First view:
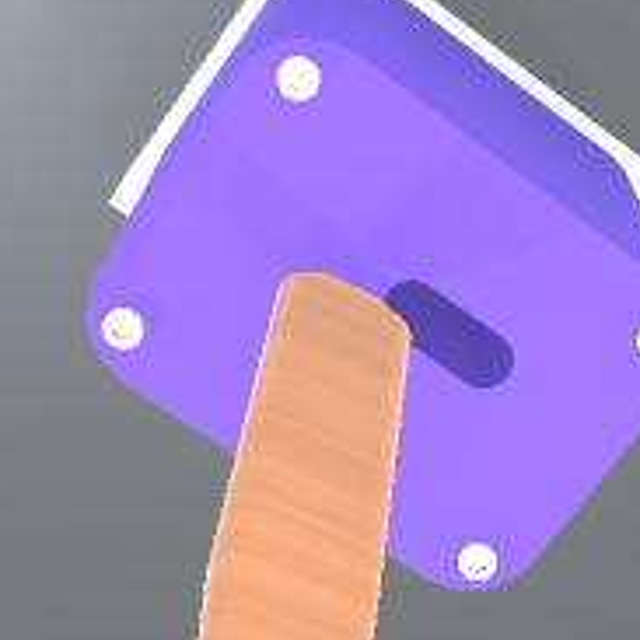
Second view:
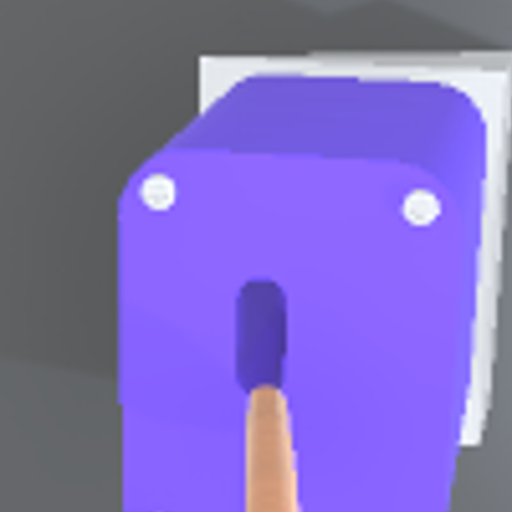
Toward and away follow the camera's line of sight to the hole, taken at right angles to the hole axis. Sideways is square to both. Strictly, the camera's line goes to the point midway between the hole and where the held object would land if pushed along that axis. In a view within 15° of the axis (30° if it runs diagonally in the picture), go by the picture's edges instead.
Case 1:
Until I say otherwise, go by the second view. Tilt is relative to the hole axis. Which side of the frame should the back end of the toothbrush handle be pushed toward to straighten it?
Left
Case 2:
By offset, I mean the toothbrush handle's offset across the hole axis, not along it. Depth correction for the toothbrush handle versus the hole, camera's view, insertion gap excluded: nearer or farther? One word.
nearer
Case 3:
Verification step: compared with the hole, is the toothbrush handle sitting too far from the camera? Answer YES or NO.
YES
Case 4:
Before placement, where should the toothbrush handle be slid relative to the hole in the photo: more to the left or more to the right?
It should be slid more to the left.
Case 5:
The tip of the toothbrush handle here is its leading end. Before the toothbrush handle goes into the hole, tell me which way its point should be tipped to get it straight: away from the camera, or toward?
Toward
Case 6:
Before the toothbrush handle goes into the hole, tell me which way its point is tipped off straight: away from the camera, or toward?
Away
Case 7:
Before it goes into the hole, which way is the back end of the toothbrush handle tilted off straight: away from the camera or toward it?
The back end is tilted 7° toward the camera.
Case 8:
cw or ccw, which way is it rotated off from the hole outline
ccw
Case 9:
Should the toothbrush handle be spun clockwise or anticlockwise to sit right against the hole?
clockwise
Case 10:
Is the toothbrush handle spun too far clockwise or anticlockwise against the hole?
anticlockwise
